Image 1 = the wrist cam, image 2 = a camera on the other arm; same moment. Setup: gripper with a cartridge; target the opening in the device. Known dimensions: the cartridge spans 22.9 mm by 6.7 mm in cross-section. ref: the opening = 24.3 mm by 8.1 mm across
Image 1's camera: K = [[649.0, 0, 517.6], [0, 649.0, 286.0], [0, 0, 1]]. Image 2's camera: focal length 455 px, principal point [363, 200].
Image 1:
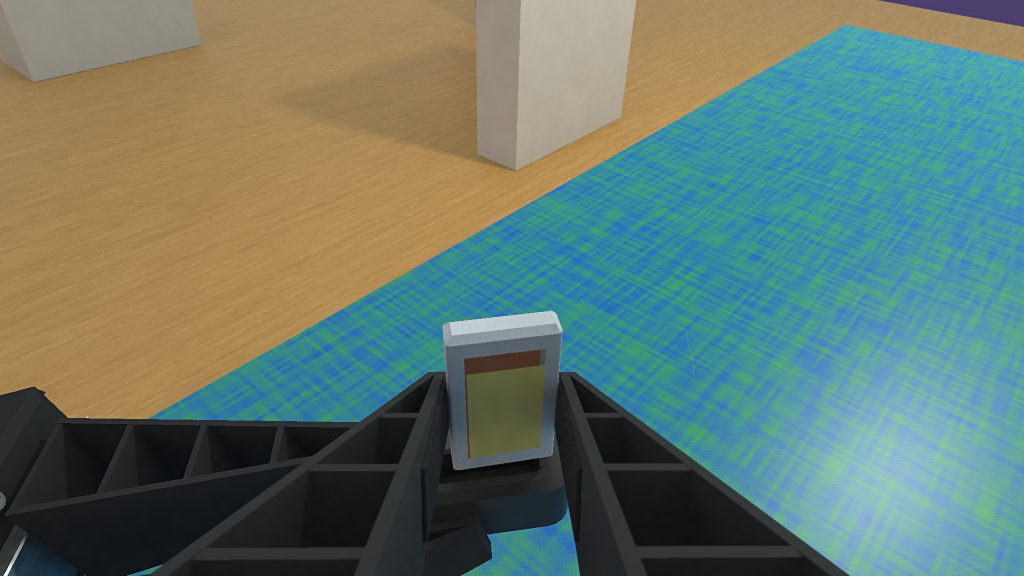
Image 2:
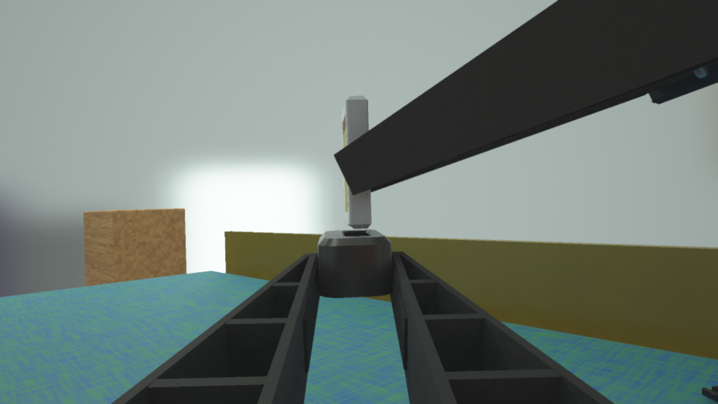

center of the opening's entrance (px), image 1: [486, 460]
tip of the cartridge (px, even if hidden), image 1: [501, 455]
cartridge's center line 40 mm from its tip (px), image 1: [502, 323]
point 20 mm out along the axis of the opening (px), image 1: [485, 401]
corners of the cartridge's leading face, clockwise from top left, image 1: [455, 454], [543, 441], [547, 456], [458, 470]
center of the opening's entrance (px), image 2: [357, 233]
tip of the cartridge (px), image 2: [357, 227]
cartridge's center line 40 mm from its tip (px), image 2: [353, 103]
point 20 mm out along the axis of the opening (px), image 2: [355, 169]
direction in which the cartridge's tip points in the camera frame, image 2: [0.03, 1.00, 0.00]
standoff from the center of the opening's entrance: 1.7 mm
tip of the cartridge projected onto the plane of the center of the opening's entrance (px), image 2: [357, 232]
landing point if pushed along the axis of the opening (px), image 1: [501, 460]
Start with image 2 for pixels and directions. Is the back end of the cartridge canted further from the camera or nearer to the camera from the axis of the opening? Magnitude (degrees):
0°
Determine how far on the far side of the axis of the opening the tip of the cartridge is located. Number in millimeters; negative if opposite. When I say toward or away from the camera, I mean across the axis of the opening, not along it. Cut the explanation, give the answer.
+3.4
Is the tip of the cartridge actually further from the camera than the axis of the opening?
yes
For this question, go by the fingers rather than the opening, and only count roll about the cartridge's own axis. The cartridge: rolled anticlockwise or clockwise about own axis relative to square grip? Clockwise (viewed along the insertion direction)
anticlockwise
